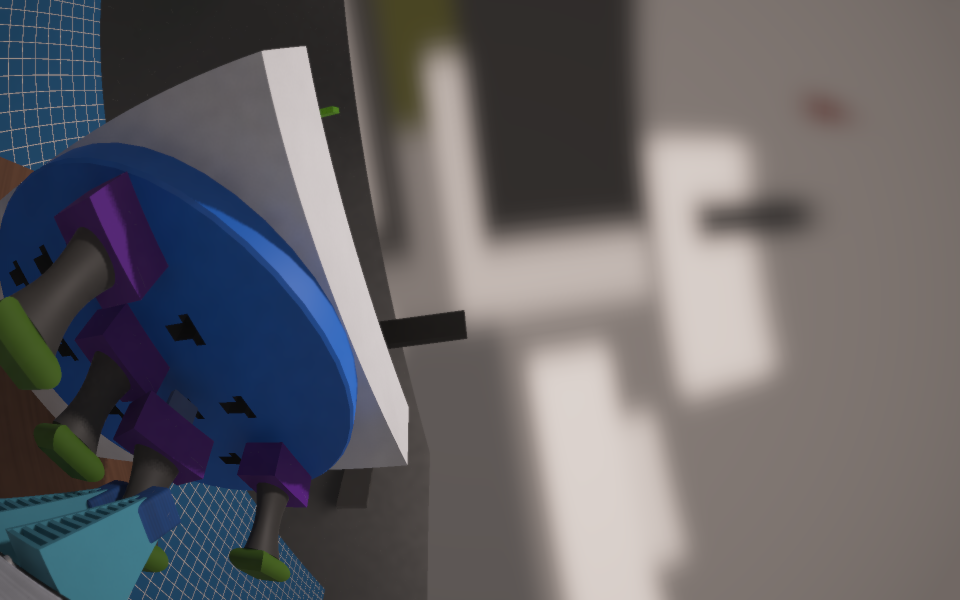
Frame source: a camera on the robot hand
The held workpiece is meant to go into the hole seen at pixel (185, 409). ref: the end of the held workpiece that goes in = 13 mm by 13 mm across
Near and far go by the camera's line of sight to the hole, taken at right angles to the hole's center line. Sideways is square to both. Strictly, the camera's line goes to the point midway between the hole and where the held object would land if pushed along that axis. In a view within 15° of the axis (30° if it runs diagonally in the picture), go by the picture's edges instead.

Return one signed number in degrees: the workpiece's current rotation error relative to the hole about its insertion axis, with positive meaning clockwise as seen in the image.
-18
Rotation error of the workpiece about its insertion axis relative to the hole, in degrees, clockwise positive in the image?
-18
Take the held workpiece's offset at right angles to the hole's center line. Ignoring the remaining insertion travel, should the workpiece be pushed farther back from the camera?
Yes.
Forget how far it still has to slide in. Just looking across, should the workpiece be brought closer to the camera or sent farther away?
farther away
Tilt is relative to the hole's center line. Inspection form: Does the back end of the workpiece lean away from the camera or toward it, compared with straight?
The back end leans 2° toward the camera.
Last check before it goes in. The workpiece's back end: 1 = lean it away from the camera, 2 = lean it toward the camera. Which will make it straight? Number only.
1
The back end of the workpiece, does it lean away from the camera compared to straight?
No
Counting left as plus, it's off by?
3.9 mm
